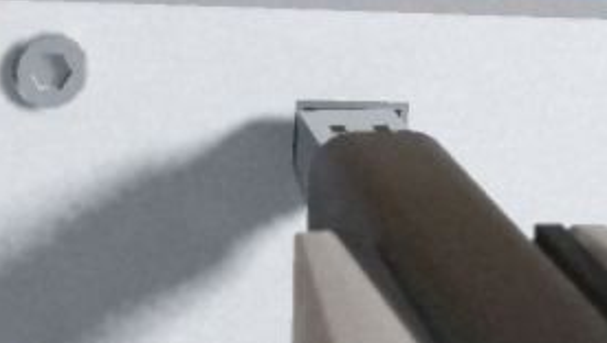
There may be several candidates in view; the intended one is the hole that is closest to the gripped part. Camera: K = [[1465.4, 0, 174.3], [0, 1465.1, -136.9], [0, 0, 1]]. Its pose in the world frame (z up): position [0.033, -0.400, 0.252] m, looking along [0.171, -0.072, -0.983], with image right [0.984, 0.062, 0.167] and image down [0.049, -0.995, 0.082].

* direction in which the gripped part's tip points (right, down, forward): [-0.10, -0.11, 0.99]

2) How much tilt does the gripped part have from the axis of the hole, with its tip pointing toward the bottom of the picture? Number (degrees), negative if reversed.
-2
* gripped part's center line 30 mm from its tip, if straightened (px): [475, 280]
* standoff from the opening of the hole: 4.0 mm

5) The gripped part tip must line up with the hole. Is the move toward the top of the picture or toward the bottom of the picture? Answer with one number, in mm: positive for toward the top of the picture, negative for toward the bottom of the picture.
-1.5

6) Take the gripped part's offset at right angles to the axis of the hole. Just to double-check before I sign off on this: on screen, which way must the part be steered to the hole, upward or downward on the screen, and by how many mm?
Downward, 1.5 mm
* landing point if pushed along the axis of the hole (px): [330, 139]

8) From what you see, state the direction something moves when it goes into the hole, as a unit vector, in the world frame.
[0.00, 0.00, -1.00]

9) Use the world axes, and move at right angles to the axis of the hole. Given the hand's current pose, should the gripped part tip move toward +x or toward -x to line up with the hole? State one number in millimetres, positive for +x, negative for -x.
+1.7
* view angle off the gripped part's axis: 21 degrees
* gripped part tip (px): [343, 151]

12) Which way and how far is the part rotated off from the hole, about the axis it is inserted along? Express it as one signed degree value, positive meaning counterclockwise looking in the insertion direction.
+3°

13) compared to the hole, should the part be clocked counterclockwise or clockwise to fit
clockwise
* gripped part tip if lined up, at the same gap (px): [362, 167]
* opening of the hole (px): [349, 154]

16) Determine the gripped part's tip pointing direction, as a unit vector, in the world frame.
[0.07, 0.03, -1.00]

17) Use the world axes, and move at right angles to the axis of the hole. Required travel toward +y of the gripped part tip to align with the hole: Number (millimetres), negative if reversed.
-1.3
